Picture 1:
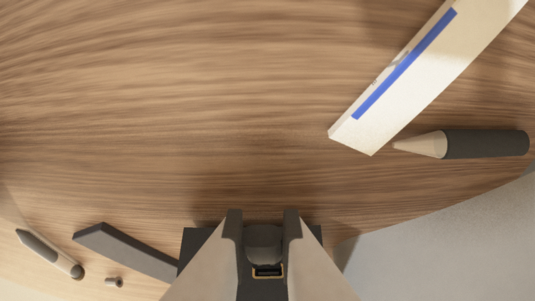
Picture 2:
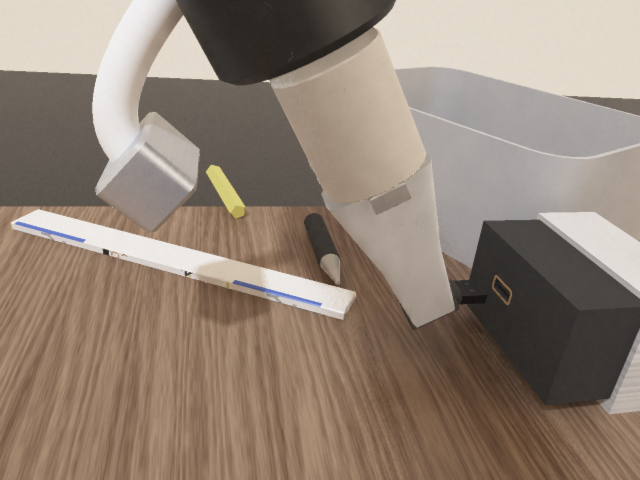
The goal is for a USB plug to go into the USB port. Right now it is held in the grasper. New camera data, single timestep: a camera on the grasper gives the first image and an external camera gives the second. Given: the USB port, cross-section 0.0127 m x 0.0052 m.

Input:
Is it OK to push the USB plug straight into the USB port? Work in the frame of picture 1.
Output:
Yes. It's lined up and straight, so push it straight in.
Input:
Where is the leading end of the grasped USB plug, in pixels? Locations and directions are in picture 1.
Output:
[266, 264]
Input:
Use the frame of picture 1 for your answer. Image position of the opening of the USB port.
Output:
[268, 271]
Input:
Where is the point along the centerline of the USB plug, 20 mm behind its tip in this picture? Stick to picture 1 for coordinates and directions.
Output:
[263, 247]
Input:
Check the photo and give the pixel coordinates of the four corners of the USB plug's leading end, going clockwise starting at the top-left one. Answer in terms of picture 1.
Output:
[253, 259], [280, 258], [280, 268], [253, 268]
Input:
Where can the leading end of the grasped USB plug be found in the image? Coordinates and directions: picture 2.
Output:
[480, 291]
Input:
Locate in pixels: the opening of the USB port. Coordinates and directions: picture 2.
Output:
[501, 289]
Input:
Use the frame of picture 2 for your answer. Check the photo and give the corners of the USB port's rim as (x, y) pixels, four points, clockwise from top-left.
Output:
[496, 277], [510, 292], [507, 303], [493, 287]
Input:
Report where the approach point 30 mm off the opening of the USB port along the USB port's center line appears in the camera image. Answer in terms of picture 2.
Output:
[437, 293]
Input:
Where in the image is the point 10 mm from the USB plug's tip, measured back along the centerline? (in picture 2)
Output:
[458, 292]
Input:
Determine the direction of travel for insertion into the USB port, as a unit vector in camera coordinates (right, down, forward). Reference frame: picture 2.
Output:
[0.97, -0.03, 0.23]
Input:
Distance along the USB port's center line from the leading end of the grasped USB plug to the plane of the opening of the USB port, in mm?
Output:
10.2 mm
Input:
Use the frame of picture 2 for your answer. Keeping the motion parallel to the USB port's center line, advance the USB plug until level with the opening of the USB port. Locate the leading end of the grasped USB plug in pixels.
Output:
[501, 290]
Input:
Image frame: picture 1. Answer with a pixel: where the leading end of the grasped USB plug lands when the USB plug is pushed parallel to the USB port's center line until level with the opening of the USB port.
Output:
[268, 270]
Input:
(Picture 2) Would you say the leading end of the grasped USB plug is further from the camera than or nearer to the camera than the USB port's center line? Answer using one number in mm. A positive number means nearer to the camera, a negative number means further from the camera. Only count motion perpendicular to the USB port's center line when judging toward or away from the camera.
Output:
-0.1
